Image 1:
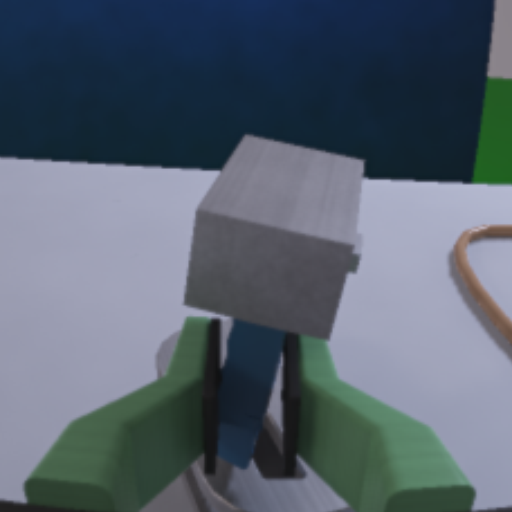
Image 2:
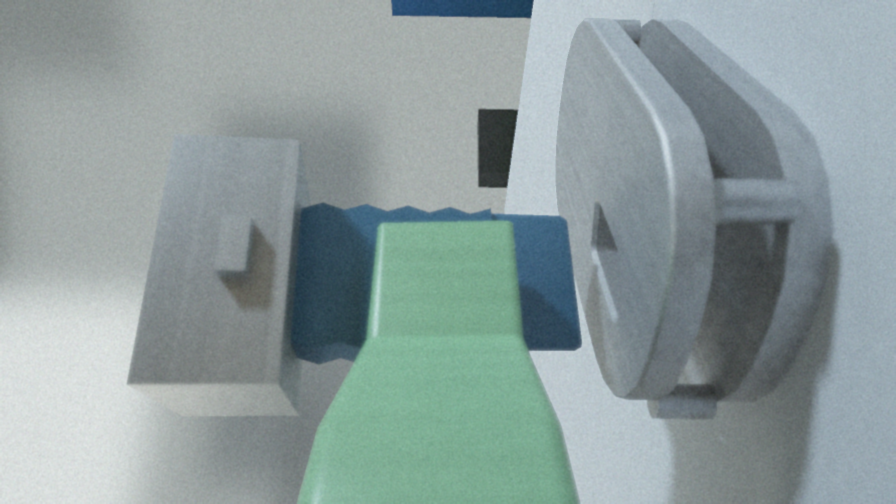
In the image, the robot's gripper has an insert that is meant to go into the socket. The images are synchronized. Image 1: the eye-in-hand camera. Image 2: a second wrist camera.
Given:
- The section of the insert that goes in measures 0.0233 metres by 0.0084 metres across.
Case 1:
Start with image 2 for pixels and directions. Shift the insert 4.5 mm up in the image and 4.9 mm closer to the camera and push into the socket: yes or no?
No. Tilt the insert's tail end 7° farther from the camera, pivoting on its tip. Twist it 30° counterclockwise, as seen from its tail end. Then make that move, and push it straight in.
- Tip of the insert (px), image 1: (239, 431)
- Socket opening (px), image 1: (267, 446)
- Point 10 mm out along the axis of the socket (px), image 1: (270, 413)
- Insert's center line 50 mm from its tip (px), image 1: (280, 239)
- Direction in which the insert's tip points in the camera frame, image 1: [-0.15, 0.92, 0.35]
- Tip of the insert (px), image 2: (566, 287)
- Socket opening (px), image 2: (606, 260)
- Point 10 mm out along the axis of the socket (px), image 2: (543, 259)
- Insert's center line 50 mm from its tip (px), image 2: (257, 282)
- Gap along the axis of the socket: 5.3 mm
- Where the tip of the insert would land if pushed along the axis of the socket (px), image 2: (598, 288)
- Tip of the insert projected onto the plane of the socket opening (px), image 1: (238, 448)
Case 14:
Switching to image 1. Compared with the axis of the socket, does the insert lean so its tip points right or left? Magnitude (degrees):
Left, 6°
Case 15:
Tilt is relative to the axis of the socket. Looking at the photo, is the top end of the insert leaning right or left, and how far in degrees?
Right, 6°
